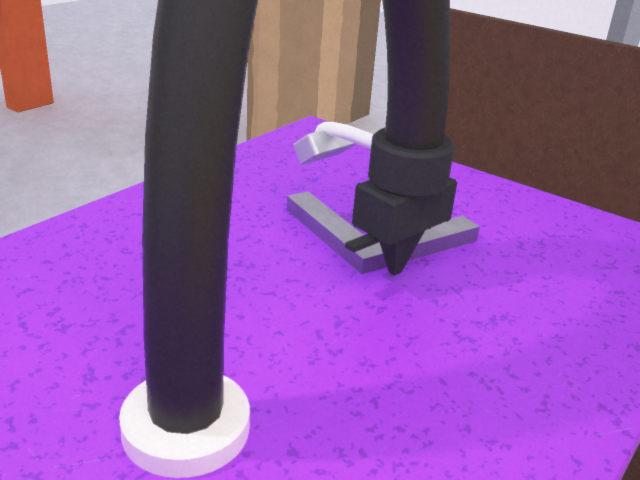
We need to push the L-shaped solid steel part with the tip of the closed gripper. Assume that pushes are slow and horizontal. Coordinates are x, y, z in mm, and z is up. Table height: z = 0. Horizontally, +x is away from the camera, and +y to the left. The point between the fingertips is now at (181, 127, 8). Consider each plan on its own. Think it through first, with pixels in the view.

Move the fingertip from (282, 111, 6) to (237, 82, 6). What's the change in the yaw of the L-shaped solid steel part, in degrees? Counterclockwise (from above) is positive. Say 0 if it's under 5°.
Center of mass: (374, 234)
Path: (400, 225) to (432, 248)
Looking along the push, its line passes 42 mm left of the center of mass.
Pushing on the left turns it clockwise.
Answer: -14

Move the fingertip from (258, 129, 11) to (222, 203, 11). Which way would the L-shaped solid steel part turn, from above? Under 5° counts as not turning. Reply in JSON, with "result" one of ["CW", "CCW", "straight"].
Center of mass: (374, 234)
Path: (386, 231) to (317, 244)
Looking along the push, its line passes 2 mm left of the center of mass.
That leaves almost no lever to turn it.
Answer: {"result": "straight"}

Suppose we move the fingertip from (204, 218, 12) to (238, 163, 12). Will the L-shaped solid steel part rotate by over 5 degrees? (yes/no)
Center of mass: (374, 234)
Path: (302, 252) to (356, 238)
Looking along the push, its line passes 2 mm right of the center of mass.
That leaves almost no lever to turn it.
Answer: no

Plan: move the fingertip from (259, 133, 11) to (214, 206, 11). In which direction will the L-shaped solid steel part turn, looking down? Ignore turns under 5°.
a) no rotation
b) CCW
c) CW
Center of mass: (374, 234)
Path: (382, 230) to (313, 248)
The line of the push goes through the center of mass.
That leaves almost no lever to turn it.
Answer: a
